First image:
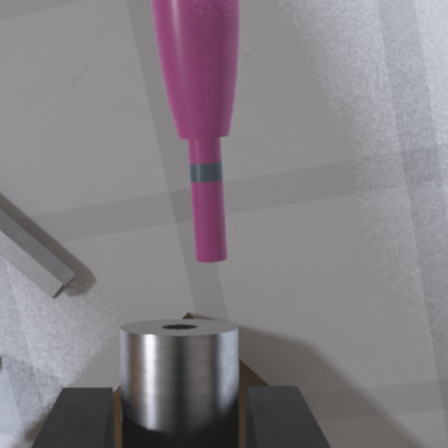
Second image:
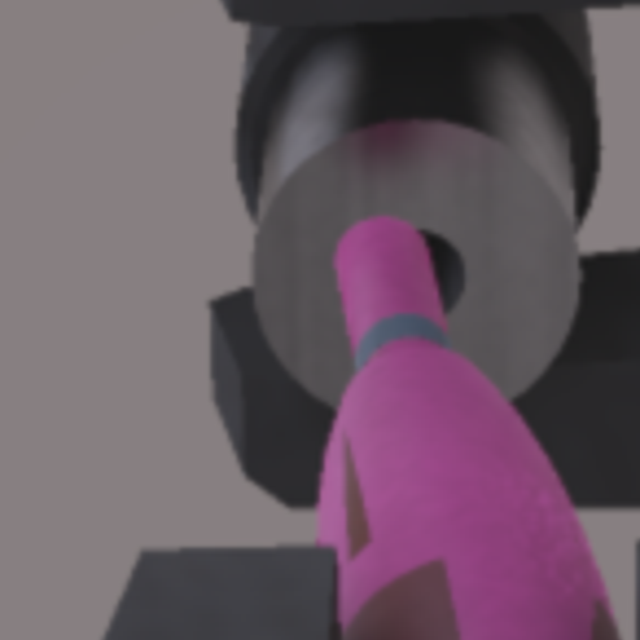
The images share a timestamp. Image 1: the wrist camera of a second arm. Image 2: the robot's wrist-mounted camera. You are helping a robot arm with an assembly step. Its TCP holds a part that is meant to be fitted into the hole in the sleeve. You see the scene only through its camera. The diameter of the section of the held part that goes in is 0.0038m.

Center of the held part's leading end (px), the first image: (211, 259)
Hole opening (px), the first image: (179, 326)
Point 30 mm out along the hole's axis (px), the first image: (177, 70)
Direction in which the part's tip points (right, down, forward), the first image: [0.07, 0.97, 0.23]
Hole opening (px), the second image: (415, 276)
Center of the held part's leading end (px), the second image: (381, 257)
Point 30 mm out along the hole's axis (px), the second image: (410, 576)
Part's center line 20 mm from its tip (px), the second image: (432, 482)
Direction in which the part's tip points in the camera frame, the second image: [-0.10, -0.46, 0.88]
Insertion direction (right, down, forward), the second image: [0.01, -0.41, 0.91]
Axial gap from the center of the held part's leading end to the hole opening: 0.0079 m
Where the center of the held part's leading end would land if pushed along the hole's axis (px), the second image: (383, 191)
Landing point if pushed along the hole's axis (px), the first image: (211, 325)
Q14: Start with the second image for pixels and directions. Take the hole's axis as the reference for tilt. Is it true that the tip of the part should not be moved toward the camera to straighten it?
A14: Yes
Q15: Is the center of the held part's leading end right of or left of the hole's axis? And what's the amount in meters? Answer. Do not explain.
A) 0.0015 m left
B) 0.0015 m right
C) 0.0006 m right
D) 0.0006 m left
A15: A
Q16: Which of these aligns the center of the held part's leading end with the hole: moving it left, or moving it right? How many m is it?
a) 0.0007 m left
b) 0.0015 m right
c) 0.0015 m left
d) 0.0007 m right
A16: b
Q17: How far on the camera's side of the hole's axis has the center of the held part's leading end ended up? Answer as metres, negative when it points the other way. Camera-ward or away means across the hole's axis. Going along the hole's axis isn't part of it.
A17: +0.0039
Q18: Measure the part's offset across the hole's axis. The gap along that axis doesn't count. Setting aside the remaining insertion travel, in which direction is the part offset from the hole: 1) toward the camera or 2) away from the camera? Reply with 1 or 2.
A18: 1
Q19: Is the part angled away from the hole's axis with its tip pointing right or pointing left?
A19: Left
